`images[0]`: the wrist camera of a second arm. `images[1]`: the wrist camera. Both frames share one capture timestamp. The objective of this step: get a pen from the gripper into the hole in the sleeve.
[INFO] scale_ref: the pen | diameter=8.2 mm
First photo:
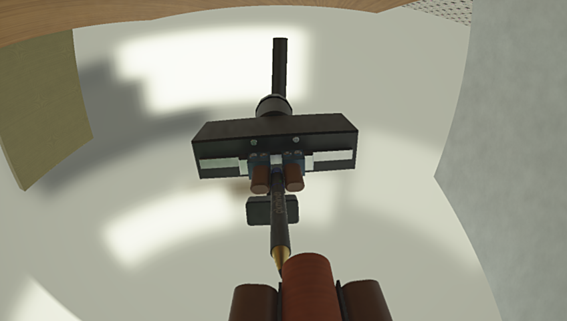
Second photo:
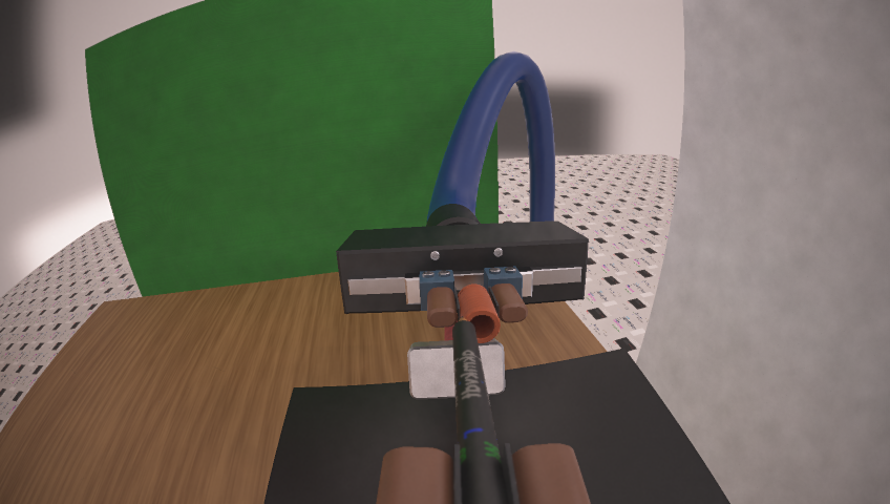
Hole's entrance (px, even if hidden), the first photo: [306, 268]
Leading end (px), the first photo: [282, 278]
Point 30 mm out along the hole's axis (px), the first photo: [300, 216]
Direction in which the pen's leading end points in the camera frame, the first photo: [0.04, 0.28, -0.96]
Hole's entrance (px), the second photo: [481, 327]
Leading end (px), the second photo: [462, 317]
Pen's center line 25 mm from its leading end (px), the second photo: [465, 343]
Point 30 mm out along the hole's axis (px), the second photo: [493, 368]
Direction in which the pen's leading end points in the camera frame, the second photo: [0.00, -0.18, 0.98]
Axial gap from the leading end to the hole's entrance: 1 mm
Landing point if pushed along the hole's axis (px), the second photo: [462, 316]
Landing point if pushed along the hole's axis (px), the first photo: [282, 279]
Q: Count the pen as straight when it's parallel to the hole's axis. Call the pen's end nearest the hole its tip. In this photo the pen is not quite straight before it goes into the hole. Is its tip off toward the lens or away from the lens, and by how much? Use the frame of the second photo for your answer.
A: Away from the lens, 6°
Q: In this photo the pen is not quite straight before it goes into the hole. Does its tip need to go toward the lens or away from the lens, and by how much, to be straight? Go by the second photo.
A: Toward the lens, 6°
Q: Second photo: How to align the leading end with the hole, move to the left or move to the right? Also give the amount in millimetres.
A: 6 mm right
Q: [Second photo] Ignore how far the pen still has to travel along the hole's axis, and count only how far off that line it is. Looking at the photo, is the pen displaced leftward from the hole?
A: Yes
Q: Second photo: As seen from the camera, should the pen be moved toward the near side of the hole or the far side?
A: far
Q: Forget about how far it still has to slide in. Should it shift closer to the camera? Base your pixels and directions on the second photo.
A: No
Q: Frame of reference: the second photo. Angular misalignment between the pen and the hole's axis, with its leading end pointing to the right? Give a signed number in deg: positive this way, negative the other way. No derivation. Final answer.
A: +1
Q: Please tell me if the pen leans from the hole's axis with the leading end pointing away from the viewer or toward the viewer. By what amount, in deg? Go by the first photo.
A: 5° toward
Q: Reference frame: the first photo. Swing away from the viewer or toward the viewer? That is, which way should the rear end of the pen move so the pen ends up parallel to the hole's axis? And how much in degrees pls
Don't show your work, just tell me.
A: 5° toward
